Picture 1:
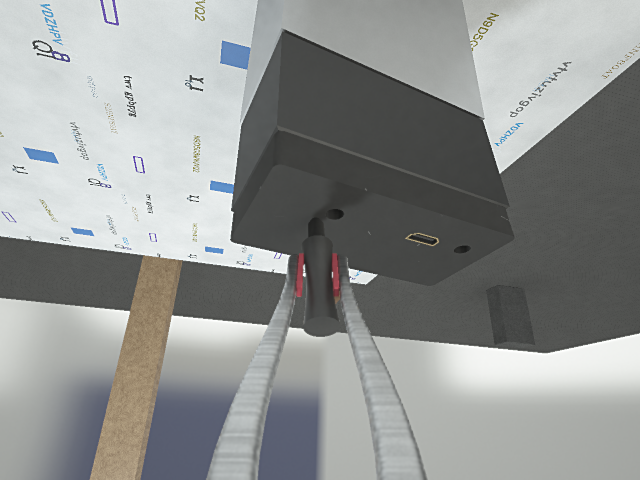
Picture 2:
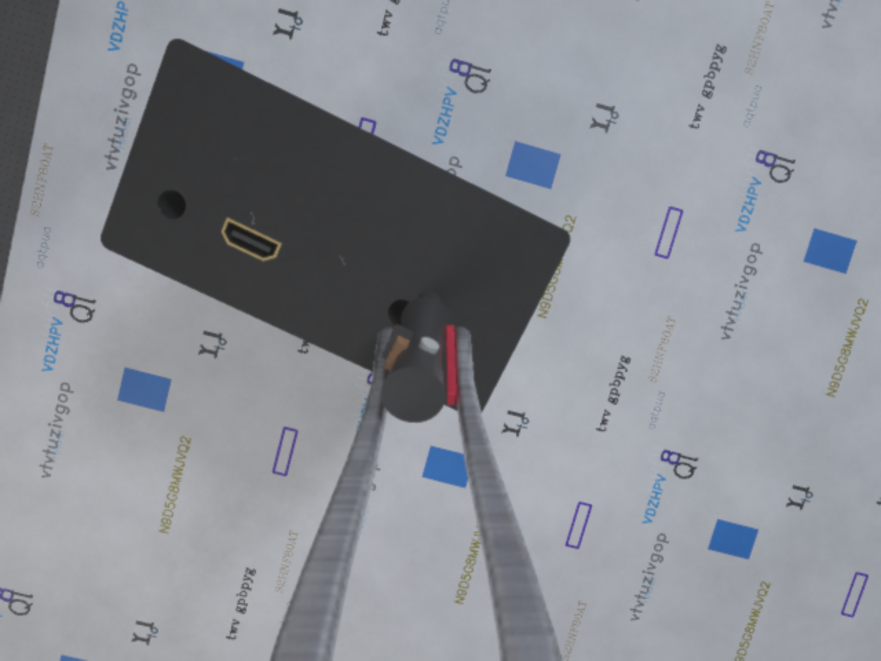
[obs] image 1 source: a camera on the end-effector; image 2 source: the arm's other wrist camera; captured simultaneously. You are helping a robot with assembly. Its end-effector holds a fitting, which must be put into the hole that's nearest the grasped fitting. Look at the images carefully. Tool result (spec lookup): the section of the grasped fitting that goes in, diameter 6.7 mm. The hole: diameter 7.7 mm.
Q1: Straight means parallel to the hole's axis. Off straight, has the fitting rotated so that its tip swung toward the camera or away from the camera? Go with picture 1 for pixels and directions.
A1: Away from the camera
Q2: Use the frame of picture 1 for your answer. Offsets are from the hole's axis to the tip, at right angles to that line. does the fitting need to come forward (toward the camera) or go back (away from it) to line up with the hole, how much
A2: forward, 3.7 mm
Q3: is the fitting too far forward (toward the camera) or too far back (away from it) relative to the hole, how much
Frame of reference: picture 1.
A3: too far back, 3.7 mm
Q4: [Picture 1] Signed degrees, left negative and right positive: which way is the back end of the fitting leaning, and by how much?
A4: +2°
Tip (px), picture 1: (315, 221)
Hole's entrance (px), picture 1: (334, 214)
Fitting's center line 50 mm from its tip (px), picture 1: (321, 324)
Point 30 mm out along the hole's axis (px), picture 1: (337, 281)
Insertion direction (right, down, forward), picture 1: [-0.01, -0.86, 0.51]
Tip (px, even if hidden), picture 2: (429, 299)
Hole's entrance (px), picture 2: (401, 313)
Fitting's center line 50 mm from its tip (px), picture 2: (413, 392)
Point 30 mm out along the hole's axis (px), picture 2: (390, 334)
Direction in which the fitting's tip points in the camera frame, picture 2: [0.04, -0.41, 0.91]
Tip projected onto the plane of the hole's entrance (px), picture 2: (429, 298)
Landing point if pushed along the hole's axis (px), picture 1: (315, 220)
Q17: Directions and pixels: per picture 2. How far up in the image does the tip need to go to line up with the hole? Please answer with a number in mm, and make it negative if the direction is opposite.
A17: -4.0
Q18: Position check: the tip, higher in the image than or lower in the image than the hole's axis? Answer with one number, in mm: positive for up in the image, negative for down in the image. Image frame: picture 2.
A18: 4.0
